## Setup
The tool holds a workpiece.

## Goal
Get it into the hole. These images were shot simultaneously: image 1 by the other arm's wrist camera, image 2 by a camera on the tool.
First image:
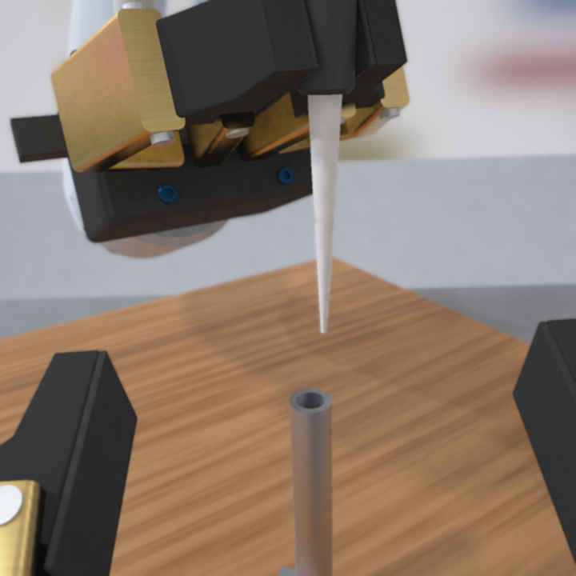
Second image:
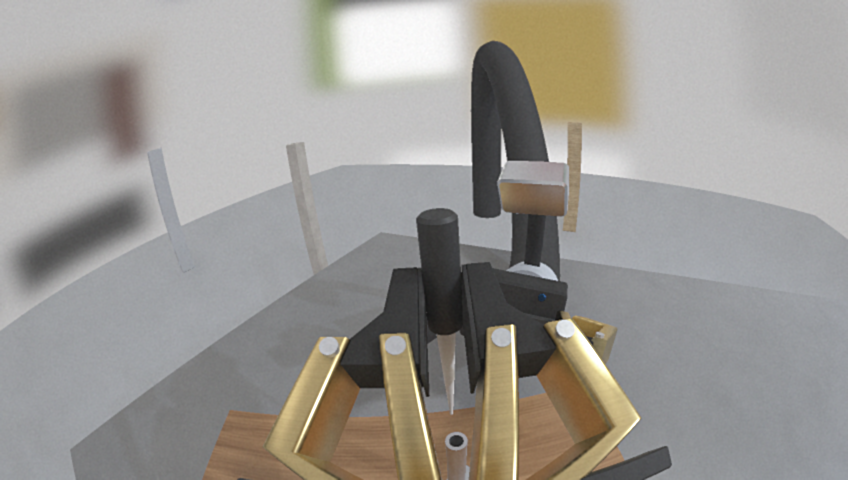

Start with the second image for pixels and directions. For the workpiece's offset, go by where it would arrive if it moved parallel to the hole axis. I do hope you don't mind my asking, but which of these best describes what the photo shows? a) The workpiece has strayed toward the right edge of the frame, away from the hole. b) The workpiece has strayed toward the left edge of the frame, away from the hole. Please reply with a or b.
b
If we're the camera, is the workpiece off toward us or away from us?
away from us
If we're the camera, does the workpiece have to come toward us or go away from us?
toward us
